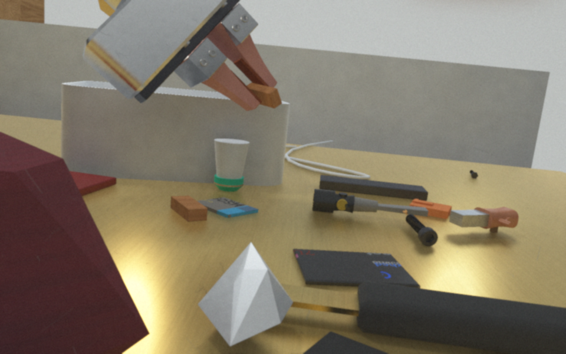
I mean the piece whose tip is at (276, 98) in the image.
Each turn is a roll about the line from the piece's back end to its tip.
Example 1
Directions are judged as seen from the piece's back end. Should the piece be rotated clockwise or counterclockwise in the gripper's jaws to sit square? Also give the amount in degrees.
clockwise, 17°

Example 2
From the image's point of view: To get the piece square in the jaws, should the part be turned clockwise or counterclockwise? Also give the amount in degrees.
counterclockwise, 17°

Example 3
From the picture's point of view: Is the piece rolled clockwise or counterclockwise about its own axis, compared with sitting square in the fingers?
clockwise
